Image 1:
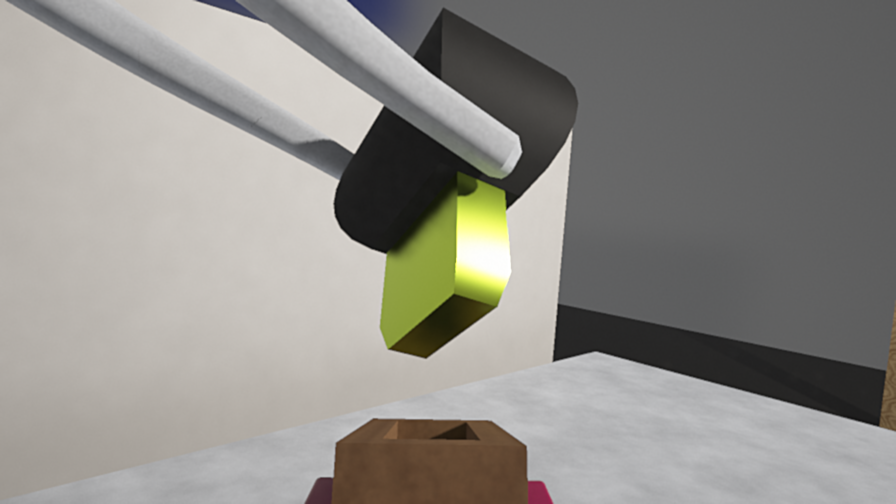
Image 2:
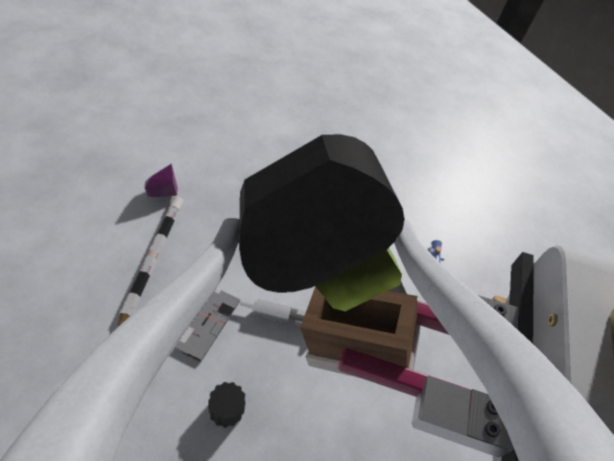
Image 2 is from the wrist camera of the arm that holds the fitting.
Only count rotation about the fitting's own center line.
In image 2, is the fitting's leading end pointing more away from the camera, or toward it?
Away

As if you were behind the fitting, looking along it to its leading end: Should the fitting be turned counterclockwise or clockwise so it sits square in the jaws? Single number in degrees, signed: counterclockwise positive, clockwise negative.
-9

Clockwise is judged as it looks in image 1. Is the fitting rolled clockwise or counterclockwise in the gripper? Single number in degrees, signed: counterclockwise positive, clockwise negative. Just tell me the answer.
-9

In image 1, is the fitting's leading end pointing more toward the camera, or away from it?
Toward

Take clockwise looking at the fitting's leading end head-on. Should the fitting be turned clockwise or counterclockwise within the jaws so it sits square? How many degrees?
Counterclockwise, 9°
